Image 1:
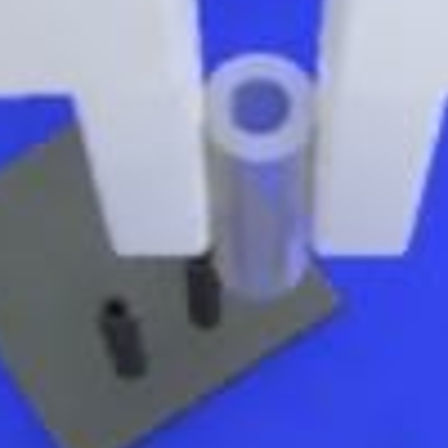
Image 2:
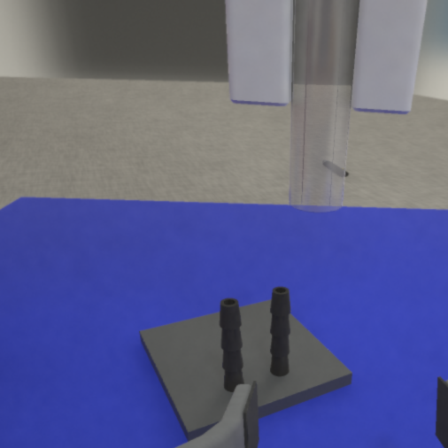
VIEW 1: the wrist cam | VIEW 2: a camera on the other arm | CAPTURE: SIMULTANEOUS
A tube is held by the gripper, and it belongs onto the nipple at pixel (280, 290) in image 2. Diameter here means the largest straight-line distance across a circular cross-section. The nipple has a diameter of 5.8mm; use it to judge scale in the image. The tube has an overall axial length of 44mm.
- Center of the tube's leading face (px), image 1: (259, 256)
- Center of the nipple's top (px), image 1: (200, 255)
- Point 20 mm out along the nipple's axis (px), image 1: (195, 204)
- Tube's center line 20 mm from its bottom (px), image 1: (259, 197)
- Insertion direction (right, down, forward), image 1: [0.00, 0.24, 0.97]
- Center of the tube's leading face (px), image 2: (315, 204)
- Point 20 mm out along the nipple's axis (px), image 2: (281, 217)
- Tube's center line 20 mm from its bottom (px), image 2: (321, 101)
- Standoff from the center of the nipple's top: 26.5 mm
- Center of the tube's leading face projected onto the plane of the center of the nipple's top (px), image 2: (309, 310)
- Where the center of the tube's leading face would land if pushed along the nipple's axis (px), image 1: (259, 319)

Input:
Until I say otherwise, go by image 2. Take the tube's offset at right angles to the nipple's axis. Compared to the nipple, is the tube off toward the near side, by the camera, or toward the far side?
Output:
Toward the near side, 10.0 mm.

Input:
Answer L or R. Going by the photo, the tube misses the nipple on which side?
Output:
R
